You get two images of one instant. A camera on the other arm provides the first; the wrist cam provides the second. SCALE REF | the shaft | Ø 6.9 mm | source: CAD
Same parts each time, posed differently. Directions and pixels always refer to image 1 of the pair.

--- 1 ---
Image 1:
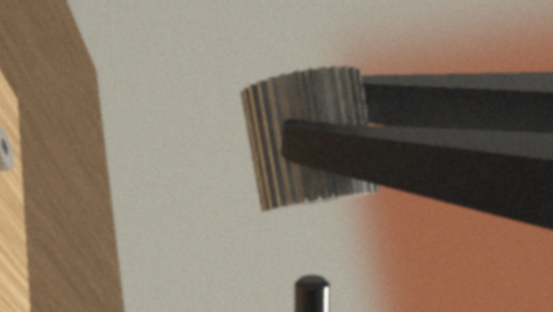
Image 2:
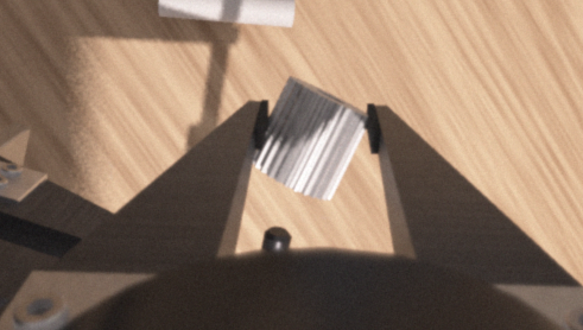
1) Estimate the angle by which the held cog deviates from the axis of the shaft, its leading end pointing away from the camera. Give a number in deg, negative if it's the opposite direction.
-15

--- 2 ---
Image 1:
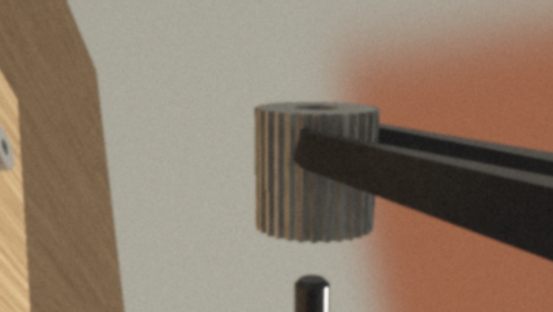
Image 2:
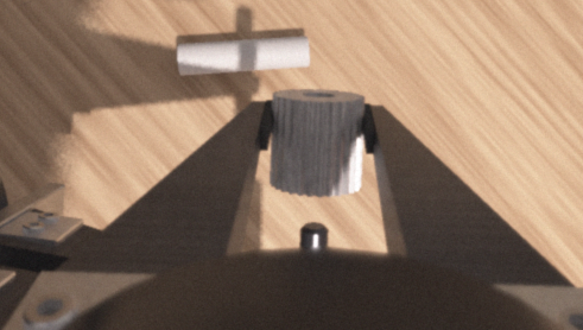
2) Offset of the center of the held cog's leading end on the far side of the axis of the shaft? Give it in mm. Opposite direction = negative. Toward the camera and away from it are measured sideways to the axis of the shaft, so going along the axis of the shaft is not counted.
-0.2
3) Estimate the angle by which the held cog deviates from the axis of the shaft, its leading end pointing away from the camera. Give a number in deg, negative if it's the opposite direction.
0
